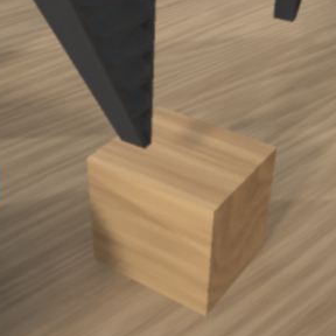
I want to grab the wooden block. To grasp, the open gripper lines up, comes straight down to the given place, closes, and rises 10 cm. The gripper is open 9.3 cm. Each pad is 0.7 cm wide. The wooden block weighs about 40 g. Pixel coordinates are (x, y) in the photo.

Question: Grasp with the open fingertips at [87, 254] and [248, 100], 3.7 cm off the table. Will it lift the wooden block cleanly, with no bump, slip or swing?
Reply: Yes
